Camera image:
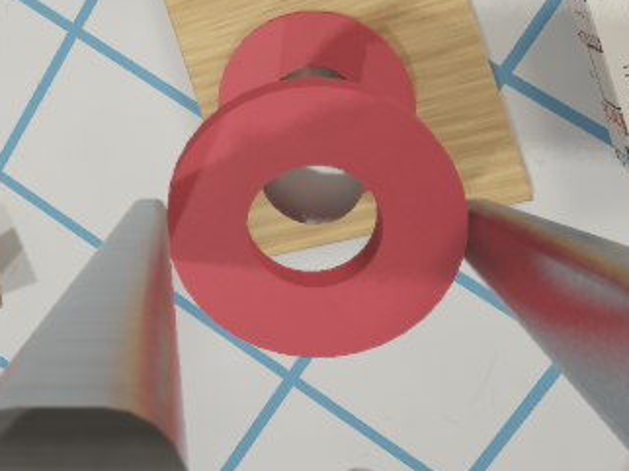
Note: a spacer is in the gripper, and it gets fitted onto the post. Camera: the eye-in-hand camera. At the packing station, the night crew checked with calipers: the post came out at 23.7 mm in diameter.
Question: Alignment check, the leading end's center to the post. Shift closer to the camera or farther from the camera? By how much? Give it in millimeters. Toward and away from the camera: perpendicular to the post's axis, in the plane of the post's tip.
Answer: 2 mm closer
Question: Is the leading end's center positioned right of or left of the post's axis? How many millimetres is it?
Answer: 0 mm
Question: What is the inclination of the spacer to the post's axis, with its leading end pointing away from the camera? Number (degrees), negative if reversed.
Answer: -7.1
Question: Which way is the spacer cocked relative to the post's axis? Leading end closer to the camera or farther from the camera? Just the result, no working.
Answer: Closer
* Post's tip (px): (311, 173)
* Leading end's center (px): (310, 212)
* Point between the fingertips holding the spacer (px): (311, 227)
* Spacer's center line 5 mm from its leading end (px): (314, 226)
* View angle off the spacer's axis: 30.9°
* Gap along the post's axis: 17 mm
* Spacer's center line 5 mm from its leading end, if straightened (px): (310, 223)
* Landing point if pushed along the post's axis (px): (311, 181)
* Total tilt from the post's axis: 11.6°
